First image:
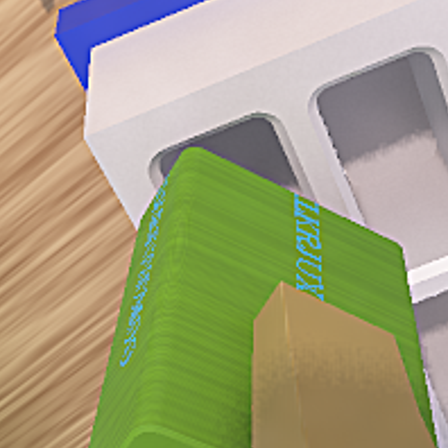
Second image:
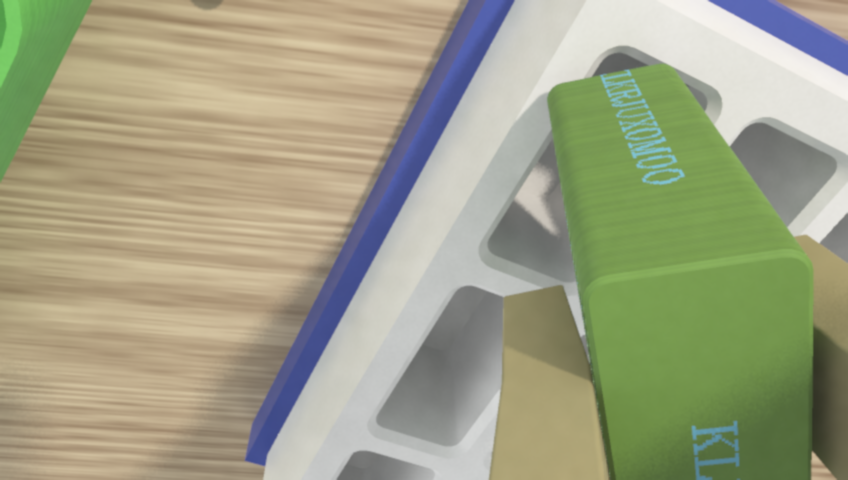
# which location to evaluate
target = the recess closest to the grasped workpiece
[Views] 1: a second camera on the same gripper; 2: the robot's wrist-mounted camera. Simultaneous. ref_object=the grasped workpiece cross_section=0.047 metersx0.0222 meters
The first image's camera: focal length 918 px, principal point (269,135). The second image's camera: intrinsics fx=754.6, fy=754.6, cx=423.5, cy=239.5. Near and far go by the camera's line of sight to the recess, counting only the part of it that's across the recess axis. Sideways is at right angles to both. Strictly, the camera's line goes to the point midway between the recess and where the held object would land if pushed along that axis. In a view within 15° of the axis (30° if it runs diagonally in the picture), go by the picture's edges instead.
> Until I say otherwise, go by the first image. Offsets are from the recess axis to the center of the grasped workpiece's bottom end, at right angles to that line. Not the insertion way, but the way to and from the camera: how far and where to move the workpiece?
3.3 mm farther from the camera
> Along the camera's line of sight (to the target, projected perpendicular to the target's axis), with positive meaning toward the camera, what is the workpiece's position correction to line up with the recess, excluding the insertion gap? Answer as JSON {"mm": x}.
{"mm": -3.3}
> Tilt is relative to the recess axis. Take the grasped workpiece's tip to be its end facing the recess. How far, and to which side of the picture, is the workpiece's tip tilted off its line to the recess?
9° to the right
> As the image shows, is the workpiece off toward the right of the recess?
Yes
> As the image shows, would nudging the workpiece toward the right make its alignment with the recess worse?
Yes
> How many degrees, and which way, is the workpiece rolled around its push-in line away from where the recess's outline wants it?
39° counterclockwise.
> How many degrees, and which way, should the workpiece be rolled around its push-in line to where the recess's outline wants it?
39° clockwise.
